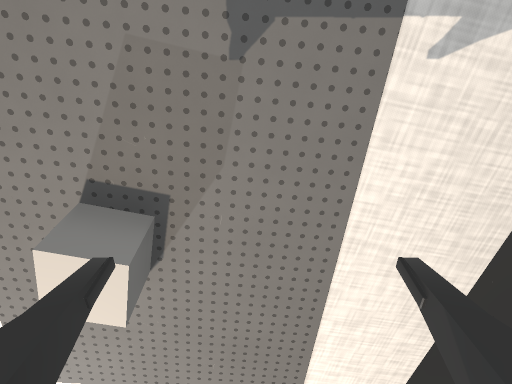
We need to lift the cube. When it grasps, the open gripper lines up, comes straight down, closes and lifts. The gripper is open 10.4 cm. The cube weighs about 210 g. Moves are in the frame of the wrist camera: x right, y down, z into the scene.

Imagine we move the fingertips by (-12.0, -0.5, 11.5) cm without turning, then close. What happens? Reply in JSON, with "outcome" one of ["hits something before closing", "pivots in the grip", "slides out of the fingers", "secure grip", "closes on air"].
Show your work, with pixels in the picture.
Open fingertips: (20, 220) and (163, 220)
Their height above the table: 2.9 cm
Way in: clear.
The fingers overlap it by 3.2 cm from their tips.
They meet a corner or a slope.
That's too steep for friction to hold.
Answer: {"outcome": "slides out of the fingers"}
